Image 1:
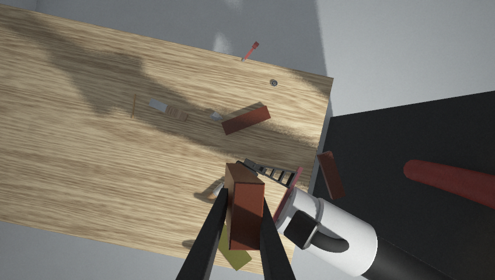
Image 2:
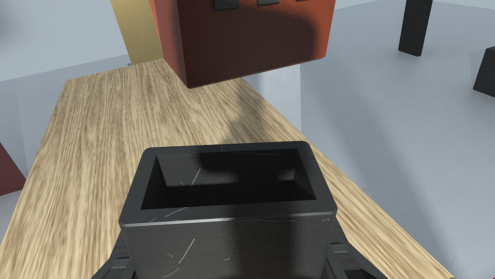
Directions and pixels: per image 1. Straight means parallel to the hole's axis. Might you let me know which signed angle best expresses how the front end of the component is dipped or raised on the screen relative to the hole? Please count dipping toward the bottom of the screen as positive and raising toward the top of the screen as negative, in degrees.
-1.7°
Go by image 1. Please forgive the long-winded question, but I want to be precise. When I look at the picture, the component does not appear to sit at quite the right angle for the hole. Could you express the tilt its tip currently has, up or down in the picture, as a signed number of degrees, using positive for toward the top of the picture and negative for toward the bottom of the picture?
+1.7°
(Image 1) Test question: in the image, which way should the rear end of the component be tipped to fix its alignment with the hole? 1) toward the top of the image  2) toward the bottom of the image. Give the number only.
1
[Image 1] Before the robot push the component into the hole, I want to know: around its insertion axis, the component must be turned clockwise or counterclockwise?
Clockwise
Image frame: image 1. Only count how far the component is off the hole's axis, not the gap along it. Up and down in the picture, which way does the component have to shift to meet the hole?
Down
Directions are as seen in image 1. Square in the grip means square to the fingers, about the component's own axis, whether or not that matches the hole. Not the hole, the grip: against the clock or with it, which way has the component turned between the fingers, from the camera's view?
with
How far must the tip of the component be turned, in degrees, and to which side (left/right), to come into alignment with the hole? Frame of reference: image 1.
4.2 degrees, right
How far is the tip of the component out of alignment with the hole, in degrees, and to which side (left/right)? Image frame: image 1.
4.2 degrees, left
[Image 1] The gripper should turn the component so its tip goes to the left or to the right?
So the tip goes to the right.
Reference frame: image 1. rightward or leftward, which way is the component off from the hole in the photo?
leftward
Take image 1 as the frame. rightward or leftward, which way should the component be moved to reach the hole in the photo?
rightward
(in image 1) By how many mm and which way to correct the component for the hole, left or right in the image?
9 mm right
